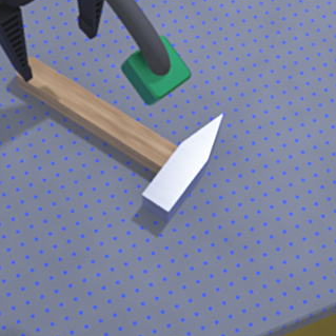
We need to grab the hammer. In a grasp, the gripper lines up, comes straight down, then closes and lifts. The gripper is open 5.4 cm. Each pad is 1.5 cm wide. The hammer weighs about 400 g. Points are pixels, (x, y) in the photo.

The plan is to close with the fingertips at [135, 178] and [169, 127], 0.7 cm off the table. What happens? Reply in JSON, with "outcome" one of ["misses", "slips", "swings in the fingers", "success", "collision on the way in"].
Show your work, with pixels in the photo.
Way in: clear.
The fingers overlap it by 1.2 cm from their tips.
Width at the pads: 2.2 cm
Once gripped, the pads press on it head-on.
Weight: about 400 g
Center of mass: [173, 167], 2.3 cm horizontally from the middle of where it's gripped
The pads can hold that.
Answer: {"outcome": "success"}
